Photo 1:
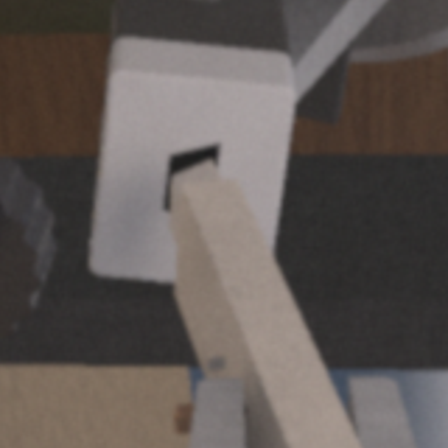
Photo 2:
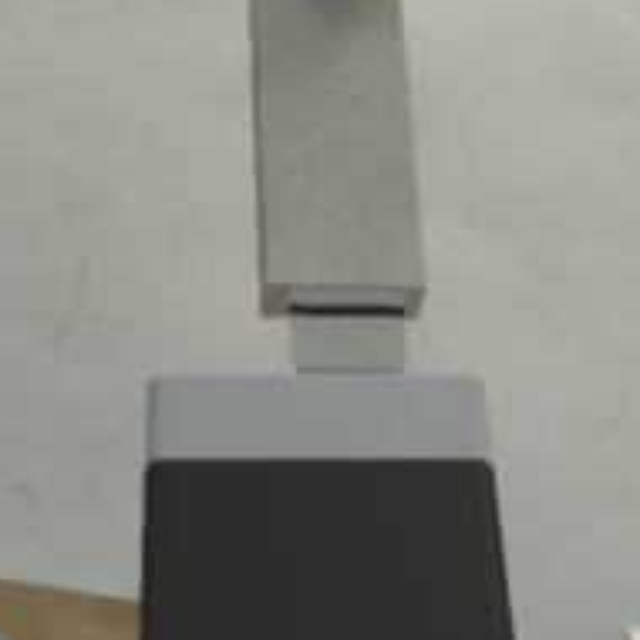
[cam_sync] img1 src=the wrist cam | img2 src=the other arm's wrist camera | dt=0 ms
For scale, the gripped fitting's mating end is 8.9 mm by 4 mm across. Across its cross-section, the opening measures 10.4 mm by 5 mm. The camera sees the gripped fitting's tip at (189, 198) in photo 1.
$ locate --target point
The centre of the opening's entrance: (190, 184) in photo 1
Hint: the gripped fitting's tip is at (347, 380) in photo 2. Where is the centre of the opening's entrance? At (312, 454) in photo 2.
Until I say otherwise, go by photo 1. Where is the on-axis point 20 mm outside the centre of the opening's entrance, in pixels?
(191, 297)
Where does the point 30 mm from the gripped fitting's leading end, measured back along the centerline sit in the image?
(271, 396)
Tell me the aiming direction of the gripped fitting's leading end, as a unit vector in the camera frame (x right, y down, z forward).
[-0.22, -0.40, 0.89]
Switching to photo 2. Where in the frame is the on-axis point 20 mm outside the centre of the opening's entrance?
(303, 259)
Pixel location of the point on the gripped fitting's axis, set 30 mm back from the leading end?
(328, 63)
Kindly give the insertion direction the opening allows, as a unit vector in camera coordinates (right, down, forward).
[0.00, 0.66, -0.75]
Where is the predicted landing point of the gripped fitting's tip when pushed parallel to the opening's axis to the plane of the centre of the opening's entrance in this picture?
(351, 458)
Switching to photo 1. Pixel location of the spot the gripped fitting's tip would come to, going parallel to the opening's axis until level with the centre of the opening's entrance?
(189, 159)
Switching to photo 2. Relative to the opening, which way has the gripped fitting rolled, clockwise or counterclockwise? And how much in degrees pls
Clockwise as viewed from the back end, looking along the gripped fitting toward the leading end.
counterclockwise, 4 degrees
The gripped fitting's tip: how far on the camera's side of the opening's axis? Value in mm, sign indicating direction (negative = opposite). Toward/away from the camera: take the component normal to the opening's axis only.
-0.6
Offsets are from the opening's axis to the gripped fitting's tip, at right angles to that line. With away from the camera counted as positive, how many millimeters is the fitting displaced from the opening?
0.6 mm
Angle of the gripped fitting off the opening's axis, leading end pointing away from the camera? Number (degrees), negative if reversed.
13
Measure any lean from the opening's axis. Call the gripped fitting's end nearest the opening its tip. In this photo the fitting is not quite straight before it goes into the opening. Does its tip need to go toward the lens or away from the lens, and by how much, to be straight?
Toward the lens, 13°
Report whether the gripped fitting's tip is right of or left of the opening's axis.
right
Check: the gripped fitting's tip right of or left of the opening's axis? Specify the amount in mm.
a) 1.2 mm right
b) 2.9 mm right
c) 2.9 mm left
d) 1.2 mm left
b
